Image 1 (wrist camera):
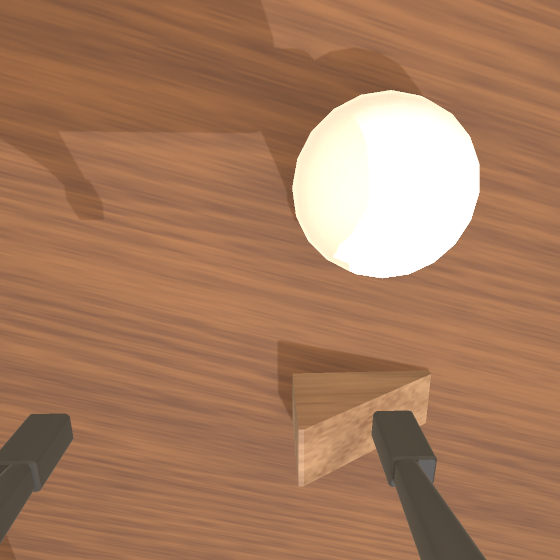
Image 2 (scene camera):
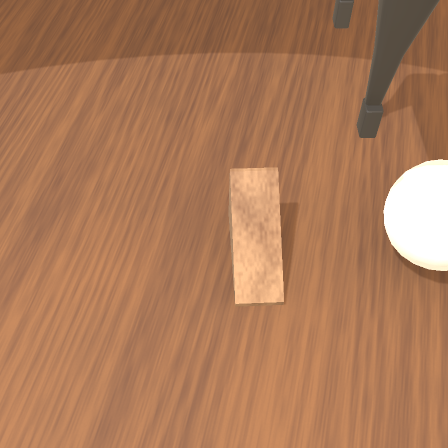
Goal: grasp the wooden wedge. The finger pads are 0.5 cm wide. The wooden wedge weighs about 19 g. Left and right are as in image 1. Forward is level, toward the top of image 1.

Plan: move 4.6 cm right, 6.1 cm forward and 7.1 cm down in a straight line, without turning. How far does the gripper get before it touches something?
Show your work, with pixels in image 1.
Path of the gripper's tip: (223, 425) to (368, 143)
Height above the table: 8.2 cm to 1.1 cm
After 4.9 cm, a finger hits the ball at (430, 253).
Answer: About 4.9 cm
